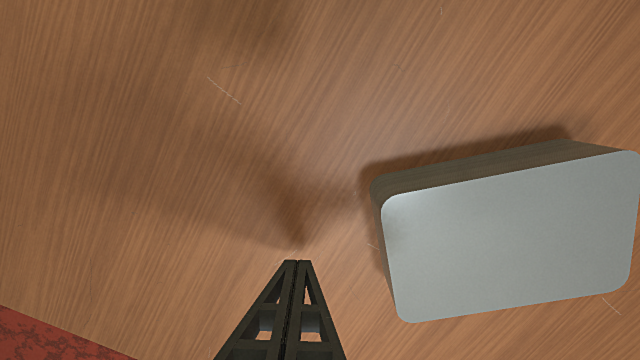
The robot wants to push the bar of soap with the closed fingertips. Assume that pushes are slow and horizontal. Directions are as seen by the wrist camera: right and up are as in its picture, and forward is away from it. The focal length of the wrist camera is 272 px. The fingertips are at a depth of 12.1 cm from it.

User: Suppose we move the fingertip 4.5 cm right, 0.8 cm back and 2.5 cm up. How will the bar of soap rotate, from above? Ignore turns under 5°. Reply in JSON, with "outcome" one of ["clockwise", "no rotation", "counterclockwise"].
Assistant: {"outcome": "clockwise"}

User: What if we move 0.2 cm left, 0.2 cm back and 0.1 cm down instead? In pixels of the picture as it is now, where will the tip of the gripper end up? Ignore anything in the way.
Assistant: (292, 271)

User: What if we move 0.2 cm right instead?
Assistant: (302, 267)
